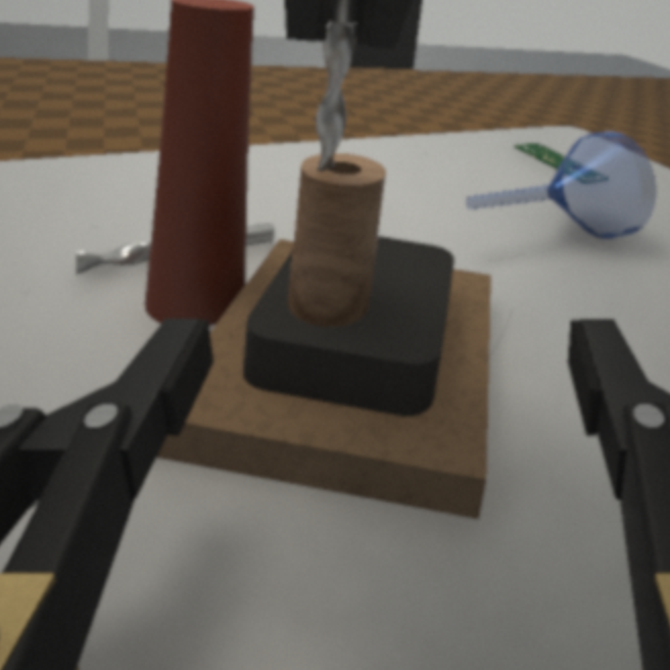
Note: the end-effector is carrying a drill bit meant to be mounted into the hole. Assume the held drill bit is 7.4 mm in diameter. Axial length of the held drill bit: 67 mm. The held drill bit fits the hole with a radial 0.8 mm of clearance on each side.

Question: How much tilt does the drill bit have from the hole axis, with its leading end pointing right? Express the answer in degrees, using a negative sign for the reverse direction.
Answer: 0.0

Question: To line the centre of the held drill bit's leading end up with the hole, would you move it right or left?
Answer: right

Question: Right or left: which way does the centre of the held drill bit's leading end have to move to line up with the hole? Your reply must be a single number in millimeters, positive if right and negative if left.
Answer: 4

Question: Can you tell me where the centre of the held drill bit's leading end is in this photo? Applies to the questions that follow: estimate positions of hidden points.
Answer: (326, 166)

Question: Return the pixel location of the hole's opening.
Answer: (343, 167)

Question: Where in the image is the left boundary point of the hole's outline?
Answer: (325, 166)

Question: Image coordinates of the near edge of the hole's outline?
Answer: (343, 174)

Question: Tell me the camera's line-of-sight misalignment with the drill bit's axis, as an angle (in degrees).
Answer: 68.4

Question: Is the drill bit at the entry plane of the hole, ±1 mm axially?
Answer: yes

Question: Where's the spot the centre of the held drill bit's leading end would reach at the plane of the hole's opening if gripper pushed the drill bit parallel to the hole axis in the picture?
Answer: (325, 167)
